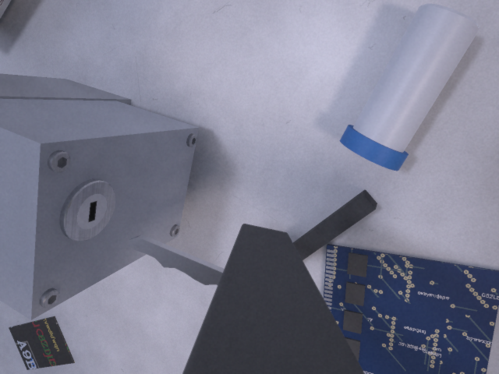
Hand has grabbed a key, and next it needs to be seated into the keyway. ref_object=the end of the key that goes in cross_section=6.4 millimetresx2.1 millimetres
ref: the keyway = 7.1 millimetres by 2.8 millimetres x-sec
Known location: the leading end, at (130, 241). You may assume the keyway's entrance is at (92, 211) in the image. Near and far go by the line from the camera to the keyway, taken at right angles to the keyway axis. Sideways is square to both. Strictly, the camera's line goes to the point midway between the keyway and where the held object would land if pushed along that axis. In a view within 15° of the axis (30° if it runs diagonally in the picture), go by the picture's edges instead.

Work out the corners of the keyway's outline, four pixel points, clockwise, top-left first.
(90, 202), (96, 200), (94, 220), (88, 222)

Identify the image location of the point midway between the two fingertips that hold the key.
(249, 284)

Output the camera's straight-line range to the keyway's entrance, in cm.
12.8 cm

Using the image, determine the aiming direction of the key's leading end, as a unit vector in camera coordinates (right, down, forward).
[-0.91, -0.30, 0.29]

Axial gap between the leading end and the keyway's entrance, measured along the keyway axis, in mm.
19.3 mm

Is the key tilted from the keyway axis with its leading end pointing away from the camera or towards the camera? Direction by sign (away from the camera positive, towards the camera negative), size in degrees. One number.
-1

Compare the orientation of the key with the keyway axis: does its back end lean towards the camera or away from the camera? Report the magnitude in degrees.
1 deg away

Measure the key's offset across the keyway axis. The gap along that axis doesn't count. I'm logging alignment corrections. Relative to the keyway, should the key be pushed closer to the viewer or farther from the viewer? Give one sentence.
It should be pushed farther from the viewer.

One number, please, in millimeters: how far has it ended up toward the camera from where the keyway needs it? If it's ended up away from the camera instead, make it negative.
+2.2 mm

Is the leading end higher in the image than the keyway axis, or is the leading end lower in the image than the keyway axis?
lower

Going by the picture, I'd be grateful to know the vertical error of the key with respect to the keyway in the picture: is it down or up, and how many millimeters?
Down, 3.4 mm

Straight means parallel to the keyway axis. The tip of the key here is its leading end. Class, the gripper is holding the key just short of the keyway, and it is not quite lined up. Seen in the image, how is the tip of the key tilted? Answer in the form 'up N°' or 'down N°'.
down 2°

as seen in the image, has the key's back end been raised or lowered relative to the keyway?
it's been raised.
